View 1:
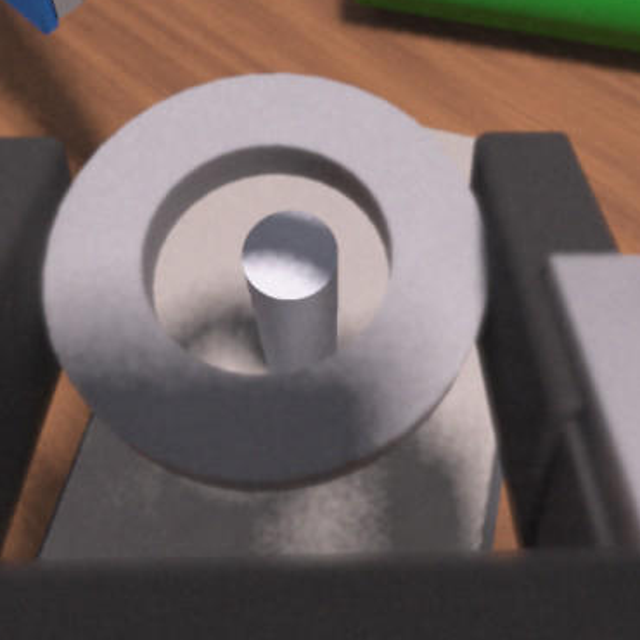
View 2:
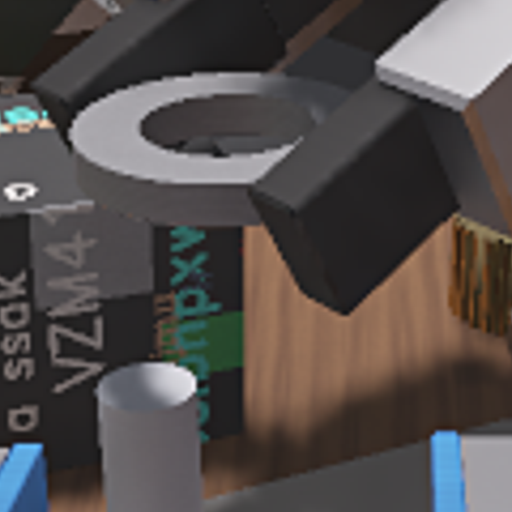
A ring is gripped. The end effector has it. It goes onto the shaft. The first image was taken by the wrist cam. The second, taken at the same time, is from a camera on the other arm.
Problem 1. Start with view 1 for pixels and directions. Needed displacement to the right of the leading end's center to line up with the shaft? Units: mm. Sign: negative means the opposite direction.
2
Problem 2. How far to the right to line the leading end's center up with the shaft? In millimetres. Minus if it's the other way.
2
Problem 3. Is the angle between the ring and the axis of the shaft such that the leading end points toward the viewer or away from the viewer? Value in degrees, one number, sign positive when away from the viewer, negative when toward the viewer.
-1
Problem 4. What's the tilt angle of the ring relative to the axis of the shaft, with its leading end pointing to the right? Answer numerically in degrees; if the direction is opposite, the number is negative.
0
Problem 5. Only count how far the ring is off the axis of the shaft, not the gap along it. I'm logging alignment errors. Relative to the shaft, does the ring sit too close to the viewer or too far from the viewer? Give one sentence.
It sits too close to the viewer.
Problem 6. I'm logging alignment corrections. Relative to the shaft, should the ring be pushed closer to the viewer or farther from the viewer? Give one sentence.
It should be pushed farther from the viewer.
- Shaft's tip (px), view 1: (290, 253)
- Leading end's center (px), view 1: (271, 276)
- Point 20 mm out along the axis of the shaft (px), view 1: (280, 165)
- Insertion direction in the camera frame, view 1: [-0.01, 0.47, 0.88]
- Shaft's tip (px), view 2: (146, 386)
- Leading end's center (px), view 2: (229, 165)
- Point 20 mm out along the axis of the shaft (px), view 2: (135, 221)
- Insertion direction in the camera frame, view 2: [-0.02, 0.91, 0.42]
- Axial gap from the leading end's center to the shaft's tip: 23 mm
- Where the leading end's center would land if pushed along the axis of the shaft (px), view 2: (237, 353)
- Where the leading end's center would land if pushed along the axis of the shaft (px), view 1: (286, 359)
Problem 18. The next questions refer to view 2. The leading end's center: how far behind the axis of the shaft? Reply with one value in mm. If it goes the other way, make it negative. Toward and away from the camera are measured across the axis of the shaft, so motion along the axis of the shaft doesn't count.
6
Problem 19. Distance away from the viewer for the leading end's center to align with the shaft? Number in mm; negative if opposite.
-6
